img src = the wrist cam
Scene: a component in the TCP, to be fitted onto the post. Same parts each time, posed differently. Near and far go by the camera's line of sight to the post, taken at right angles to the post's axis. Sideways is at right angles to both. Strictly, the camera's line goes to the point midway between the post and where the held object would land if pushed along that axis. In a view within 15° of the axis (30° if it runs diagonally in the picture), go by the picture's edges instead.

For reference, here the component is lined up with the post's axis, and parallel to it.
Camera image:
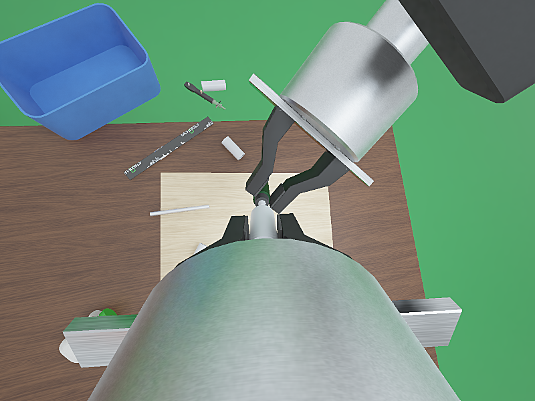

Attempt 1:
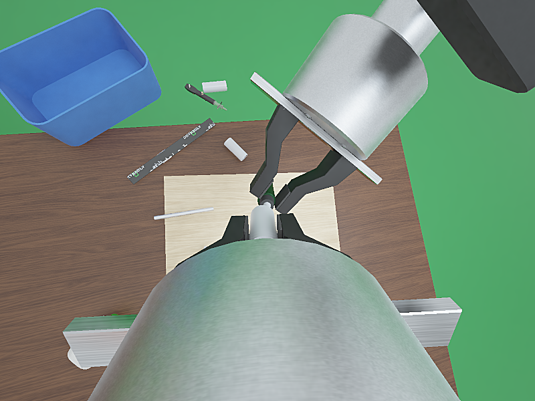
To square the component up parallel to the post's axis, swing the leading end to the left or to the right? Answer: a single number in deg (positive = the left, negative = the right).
-0.3

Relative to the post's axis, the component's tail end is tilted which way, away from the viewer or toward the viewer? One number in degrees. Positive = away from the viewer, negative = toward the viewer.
0.0
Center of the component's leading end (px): (262, 215)
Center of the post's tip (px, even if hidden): (267, 208)
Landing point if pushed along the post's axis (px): (262, 209)
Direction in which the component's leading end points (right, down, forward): [-0.04, -0.38, 0.93]

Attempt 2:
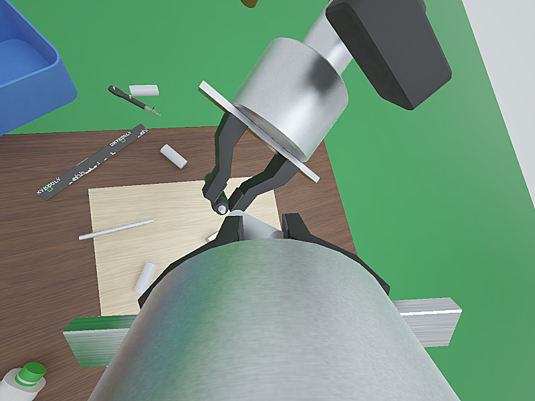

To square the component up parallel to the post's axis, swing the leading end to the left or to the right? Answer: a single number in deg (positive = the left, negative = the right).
-20.8
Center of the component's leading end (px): (235, 221)
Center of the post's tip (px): (223, 211)
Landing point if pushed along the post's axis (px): (229, 208)
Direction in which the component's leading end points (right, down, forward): [-0.64, -0.25, 0.73]

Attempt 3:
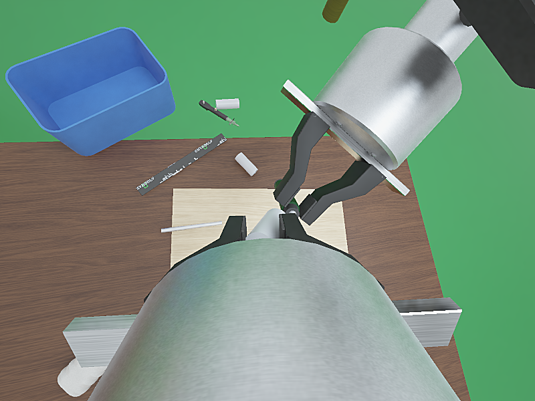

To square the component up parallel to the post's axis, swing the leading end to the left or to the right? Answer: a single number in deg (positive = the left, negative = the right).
+16.5

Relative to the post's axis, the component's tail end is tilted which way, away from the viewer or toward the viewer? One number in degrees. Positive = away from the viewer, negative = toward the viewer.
-5.4
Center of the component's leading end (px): (276, 219)
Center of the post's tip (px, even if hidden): (293, 217)
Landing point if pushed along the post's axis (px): (275, 217)
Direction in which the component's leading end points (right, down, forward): [0.26, -0.28, 0.92]

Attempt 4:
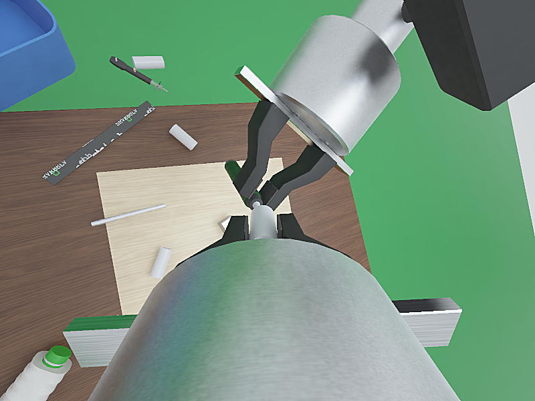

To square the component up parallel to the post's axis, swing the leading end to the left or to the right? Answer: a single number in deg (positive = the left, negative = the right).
+12.7

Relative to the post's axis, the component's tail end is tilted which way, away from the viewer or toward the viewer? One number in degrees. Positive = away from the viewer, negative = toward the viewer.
-12.8
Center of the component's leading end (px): (262, 215)
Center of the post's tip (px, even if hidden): (258, 208)
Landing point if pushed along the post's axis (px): (258, 209)
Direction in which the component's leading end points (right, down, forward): [-0.04, -0.38, 0.93]

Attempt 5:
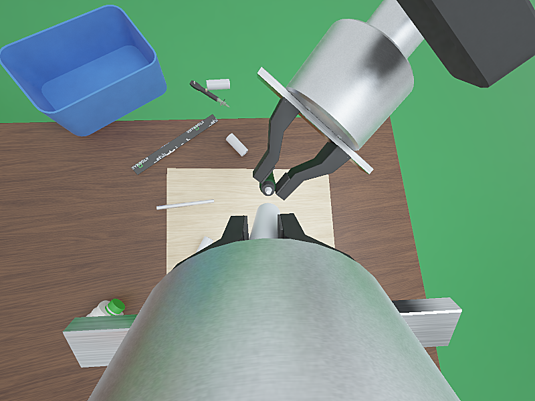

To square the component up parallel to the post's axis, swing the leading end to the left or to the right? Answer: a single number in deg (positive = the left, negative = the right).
+7.7

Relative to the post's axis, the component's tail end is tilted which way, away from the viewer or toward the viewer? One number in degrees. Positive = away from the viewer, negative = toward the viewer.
+3.8
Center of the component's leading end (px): (268, 213)
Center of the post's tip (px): (268, 192)
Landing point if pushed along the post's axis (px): (266, 197)
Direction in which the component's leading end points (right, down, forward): [0.09, -0.44, 0.89]

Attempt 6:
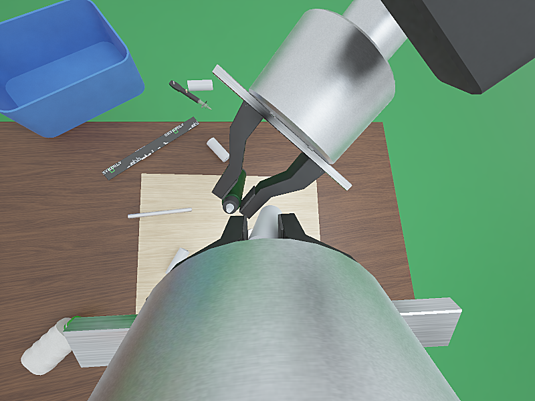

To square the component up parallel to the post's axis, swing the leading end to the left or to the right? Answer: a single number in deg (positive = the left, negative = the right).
+10.7

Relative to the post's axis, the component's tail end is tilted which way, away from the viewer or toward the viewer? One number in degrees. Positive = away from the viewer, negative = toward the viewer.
+2.0
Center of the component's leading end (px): (271, 215)
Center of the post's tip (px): (229, 210)
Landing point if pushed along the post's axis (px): (270, 214)
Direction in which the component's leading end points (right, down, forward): [0.15, -0.37, 0.92]

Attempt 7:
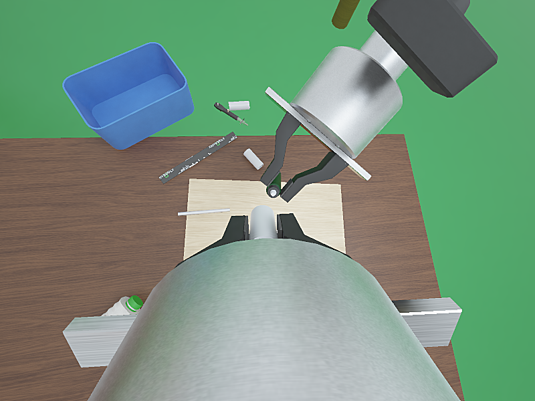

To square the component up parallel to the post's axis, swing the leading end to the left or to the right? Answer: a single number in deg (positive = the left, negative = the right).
-6.4

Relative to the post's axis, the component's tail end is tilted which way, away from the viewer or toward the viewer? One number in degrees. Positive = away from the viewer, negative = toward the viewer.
+4.6
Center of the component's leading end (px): (262, 215)
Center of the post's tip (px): (273, 194)
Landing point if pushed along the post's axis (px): (266, 196)
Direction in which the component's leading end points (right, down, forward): [-0.04, -0.38, 0.93]
